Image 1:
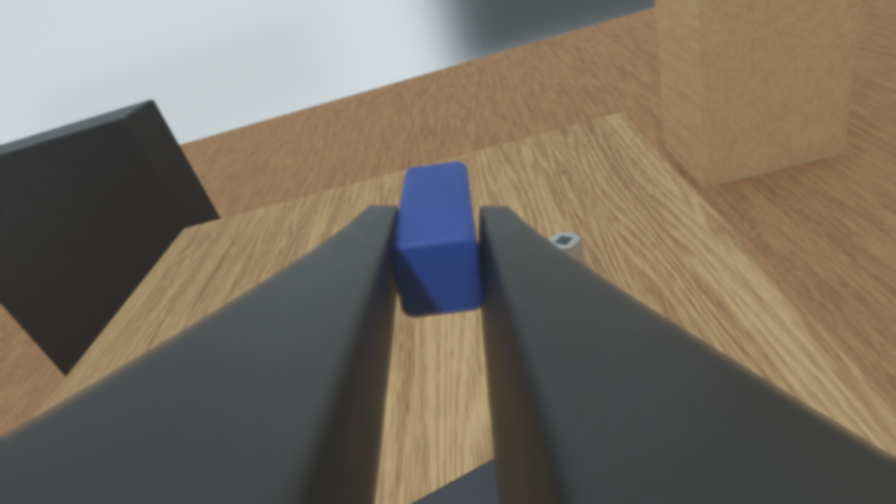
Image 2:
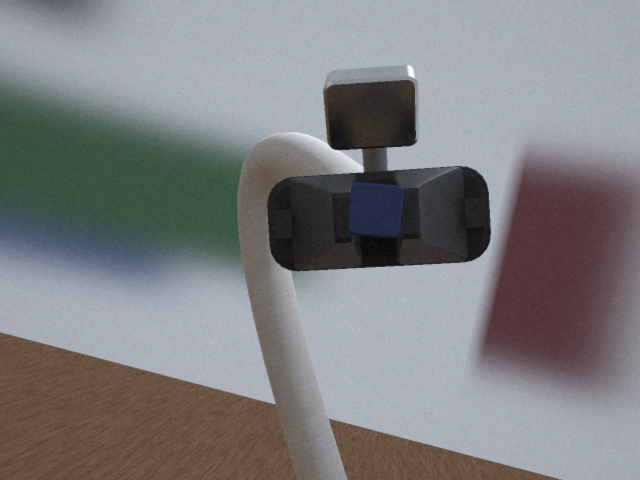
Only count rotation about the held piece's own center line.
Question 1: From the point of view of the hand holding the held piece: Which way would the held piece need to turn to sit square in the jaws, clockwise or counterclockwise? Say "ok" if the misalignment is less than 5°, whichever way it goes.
Clockwise

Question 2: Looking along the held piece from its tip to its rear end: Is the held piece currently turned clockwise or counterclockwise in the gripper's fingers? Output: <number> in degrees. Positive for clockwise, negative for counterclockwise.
9

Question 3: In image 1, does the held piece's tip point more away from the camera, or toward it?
Away

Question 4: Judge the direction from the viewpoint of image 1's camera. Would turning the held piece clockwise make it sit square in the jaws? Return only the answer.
Yes

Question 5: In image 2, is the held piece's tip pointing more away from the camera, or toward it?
Toward
